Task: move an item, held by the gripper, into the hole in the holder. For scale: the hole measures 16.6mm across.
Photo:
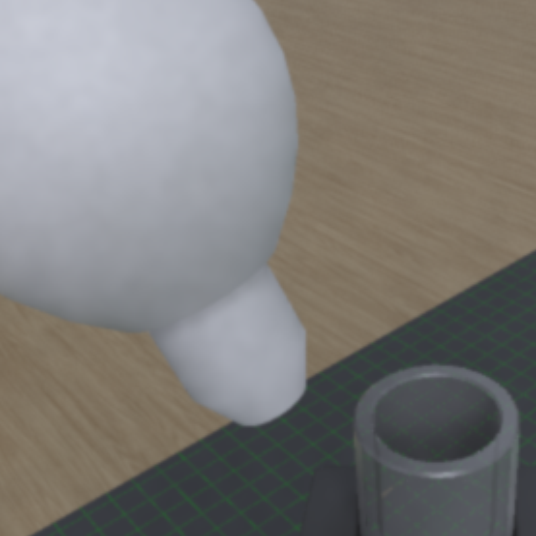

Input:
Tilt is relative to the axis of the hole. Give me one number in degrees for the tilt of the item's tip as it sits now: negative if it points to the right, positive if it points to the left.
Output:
-23°

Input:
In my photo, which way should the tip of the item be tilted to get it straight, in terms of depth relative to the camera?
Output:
Away from the camera

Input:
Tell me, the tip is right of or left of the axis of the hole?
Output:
left
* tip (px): (271, 400)
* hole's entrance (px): (436, 414)
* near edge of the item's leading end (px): (267, 421)
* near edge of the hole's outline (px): (444, 459)
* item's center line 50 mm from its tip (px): (48, 34)
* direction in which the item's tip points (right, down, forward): [0.40, 0.84, 0.38]
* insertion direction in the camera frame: [0.00, 0.87, 0.50]
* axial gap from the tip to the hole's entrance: 3.3 mm
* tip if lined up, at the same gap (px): (436, 394)
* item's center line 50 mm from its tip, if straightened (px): (223, 3)
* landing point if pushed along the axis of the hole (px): (273, 419)
